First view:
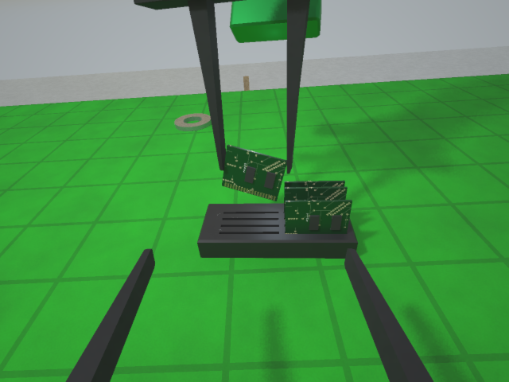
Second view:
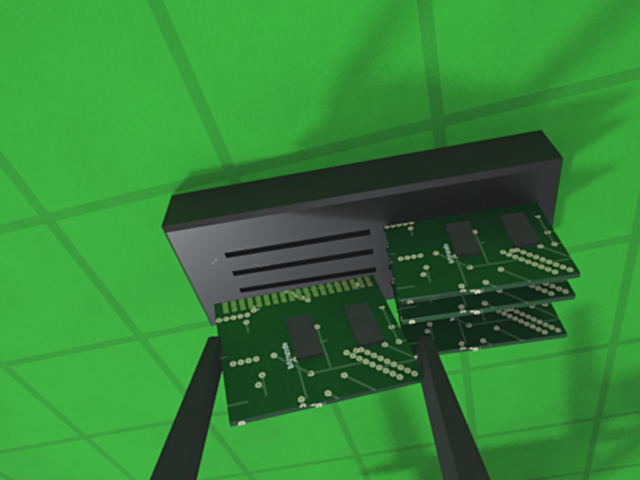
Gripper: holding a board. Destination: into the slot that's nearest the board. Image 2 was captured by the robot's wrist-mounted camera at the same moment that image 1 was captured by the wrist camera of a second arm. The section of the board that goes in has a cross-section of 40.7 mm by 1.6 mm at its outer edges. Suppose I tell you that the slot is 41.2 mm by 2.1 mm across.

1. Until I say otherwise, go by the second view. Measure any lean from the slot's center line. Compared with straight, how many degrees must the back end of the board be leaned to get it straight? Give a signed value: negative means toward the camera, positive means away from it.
+2°
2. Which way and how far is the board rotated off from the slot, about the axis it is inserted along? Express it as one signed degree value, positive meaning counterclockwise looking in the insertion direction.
-11°
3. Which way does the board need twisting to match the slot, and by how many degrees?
Counterclockwise, 11°
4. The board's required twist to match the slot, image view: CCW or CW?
CCW
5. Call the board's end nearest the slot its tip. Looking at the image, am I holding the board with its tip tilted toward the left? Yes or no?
Yes
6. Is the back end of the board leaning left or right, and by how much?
Right, 13°
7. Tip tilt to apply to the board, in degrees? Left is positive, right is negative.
-13°
